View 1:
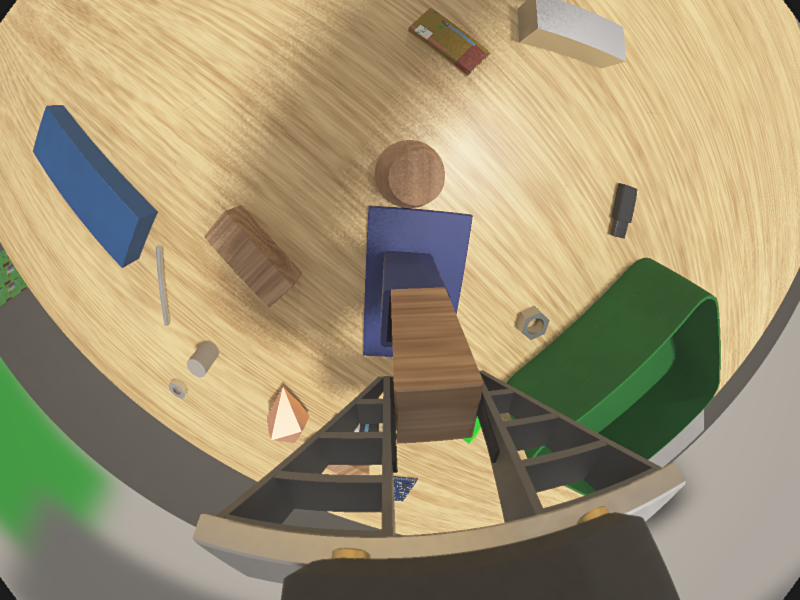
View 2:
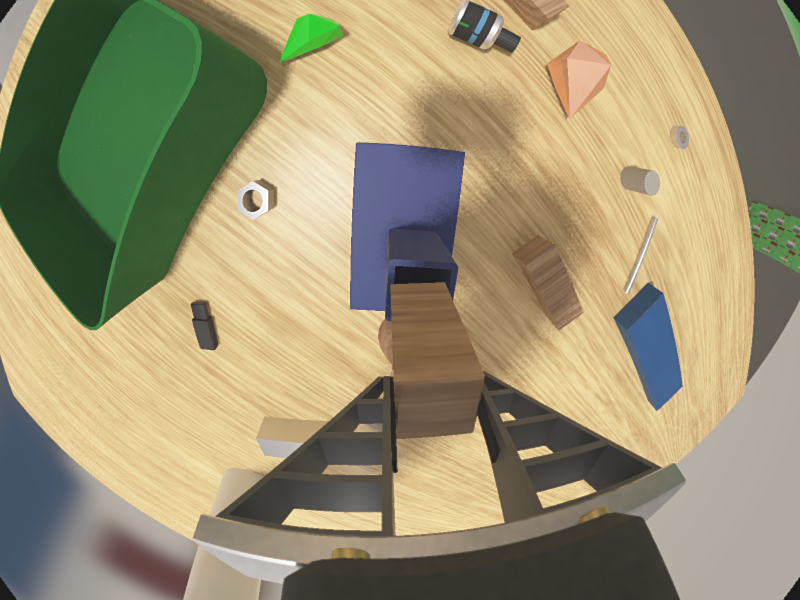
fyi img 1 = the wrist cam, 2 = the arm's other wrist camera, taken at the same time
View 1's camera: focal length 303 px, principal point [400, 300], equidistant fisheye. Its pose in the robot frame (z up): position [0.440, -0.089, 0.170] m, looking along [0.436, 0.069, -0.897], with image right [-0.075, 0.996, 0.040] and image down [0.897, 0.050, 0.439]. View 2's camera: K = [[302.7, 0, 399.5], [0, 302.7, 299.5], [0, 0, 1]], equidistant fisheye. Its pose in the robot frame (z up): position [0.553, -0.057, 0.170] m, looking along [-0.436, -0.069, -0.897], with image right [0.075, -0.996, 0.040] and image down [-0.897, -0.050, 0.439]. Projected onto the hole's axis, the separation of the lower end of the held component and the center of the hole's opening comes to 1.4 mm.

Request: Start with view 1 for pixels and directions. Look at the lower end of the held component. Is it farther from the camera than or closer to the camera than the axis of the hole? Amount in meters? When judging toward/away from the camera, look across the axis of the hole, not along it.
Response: closer, 0.0051 m
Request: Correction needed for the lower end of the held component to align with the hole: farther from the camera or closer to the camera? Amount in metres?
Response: farther, 0.0051 m
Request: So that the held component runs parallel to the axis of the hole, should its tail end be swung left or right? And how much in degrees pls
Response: 0.0°
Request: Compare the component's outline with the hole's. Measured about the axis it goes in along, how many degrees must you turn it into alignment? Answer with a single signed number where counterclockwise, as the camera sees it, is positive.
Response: -6.1 degrees
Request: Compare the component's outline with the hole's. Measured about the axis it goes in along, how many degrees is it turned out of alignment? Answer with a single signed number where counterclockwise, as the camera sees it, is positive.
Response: +6.1 degrees
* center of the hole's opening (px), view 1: [414, 321]
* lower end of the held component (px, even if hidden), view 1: [417, 311]
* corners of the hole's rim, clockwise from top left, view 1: [389, 296], [443, 299], [436, 344], [386, 341]
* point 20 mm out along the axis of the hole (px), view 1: [418, 348]
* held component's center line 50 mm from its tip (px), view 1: [434, 398]
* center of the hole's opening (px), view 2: [420, 293]
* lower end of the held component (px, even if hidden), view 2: [417, 307]
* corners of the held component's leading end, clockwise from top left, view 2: [392, 285], [443, 283], [441, 326], [393, 329]
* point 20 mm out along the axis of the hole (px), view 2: [426, 317]
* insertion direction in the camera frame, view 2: [-0.04, -0.44, 0.90]
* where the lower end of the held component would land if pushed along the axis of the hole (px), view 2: [417, 305]
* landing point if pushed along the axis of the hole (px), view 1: [417, 310]
